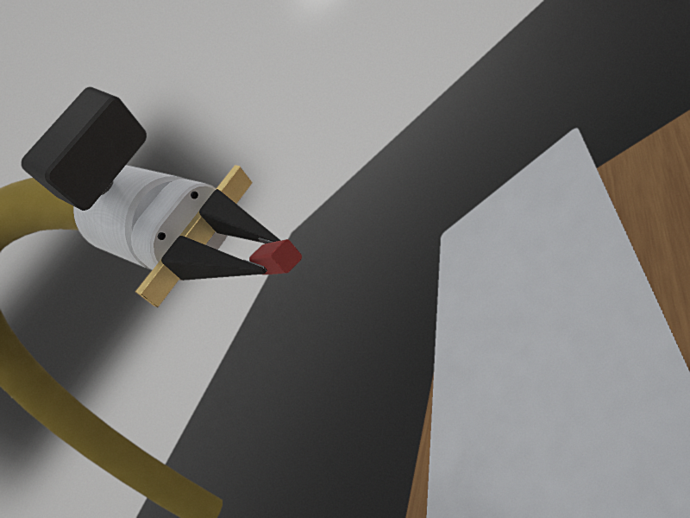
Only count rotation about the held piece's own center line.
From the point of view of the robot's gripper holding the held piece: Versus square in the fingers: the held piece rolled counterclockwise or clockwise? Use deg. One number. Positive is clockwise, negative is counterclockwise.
-10
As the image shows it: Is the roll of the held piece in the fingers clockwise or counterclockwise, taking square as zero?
clockwise
